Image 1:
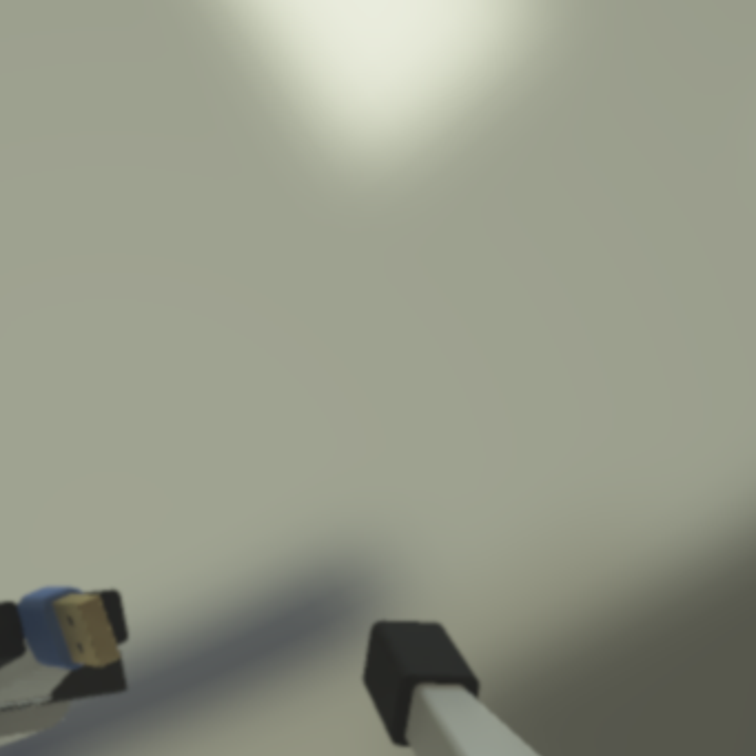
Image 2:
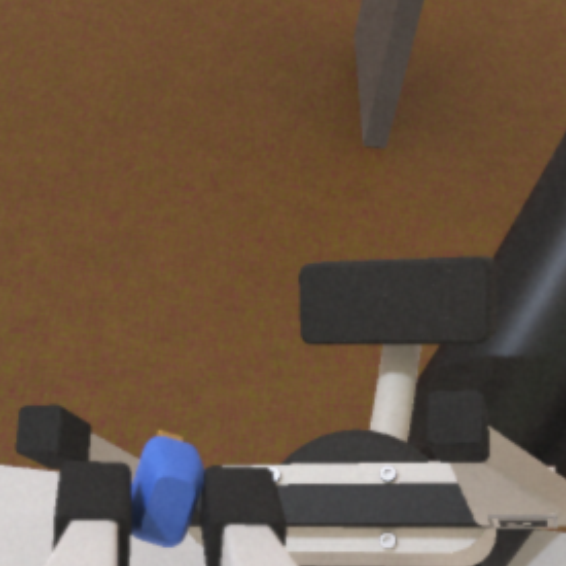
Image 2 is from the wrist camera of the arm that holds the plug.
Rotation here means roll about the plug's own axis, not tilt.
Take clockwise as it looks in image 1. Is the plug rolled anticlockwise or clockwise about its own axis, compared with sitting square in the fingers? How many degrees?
Anticlockwise, 16 degrees
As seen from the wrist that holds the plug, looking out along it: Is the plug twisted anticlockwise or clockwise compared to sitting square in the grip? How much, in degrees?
Clockwise, 16 degrees
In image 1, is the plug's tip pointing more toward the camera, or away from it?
Toward
